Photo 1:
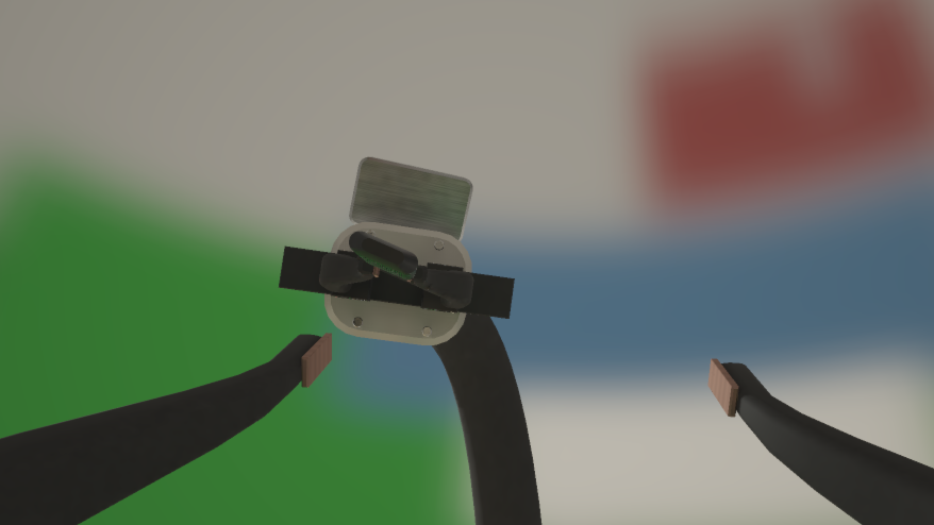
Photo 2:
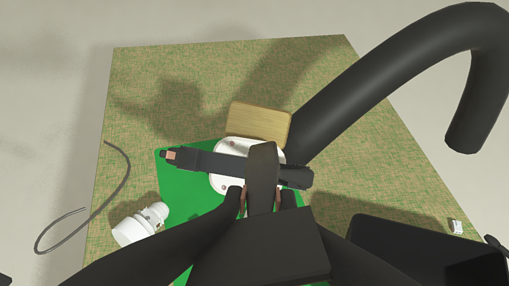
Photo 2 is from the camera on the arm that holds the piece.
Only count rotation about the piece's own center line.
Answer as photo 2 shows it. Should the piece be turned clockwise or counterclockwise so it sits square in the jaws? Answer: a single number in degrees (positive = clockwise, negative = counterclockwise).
16
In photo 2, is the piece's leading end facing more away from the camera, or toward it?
Away
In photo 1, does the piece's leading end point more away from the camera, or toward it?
Toward
